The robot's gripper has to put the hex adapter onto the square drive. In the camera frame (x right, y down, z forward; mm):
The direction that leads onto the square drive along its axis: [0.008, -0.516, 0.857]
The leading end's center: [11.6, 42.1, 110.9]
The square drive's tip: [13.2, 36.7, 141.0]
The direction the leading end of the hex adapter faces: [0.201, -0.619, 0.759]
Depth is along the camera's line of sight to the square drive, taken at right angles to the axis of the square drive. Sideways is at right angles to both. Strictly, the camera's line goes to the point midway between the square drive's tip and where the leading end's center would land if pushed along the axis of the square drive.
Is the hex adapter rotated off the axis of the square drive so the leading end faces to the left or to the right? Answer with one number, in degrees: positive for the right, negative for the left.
+12
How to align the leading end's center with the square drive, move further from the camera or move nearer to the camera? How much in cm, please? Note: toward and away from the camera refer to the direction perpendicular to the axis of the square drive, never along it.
1.1 cm further
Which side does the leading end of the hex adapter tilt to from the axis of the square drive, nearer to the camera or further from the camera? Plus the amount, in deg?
7 degrees nearer
